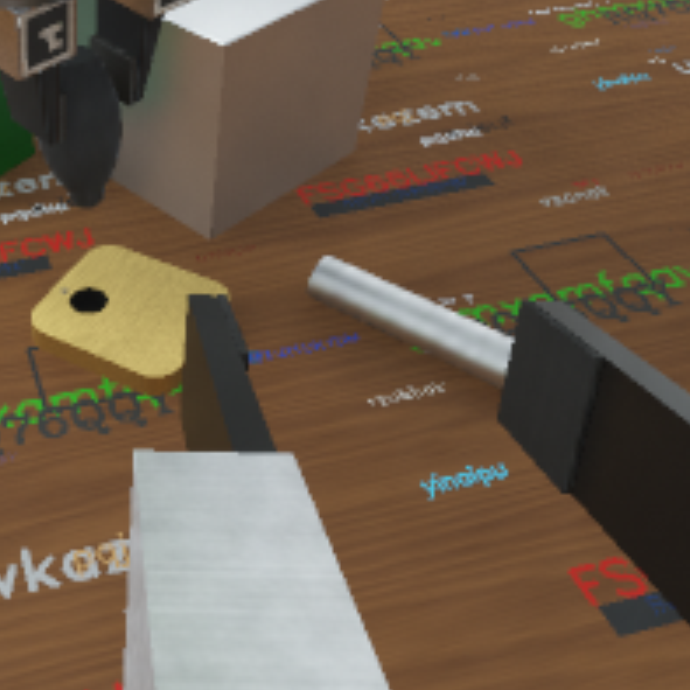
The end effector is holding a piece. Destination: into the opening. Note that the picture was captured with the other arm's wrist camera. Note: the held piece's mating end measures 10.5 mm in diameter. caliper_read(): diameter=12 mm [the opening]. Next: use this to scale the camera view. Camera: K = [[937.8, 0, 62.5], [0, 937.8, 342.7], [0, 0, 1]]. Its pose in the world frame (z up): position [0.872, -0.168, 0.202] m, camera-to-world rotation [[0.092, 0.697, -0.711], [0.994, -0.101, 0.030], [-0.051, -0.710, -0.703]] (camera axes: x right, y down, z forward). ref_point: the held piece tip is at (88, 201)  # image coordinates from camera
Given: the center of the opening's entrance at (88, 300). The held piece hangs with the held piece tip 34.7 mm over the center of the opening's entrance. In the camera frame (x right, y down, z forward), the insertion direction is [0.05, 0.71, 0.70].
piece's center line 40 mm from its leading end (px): (71, 68)
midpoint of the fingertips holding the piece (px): (78, 110)
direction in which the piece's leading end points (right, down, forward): [0.12, 0.76, 0.64]
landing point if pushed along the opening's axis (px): (91, 293)
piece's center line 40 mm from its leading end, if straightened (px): (82, 73)
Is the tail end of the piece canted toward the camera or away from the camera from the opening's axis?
away
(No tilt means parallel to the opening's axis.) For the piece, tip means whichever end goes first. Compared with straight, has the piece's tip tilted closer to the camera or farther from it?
Closer to the camera.
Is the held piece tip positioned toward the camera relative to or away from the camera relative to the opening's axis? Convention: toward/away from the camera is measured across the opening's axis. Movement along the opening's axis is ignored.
away
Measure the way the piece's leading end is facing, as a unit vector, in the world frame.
[0.08, 0.06, -0.99]
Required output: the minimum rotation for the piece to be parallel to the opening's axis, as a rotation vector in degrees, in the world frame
[-4, 5, 0]
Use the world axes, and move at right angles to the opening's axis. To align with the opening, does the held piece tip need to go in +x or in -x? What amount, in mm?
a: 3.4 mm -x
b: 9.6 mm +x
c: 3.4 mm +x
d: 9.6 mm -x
c
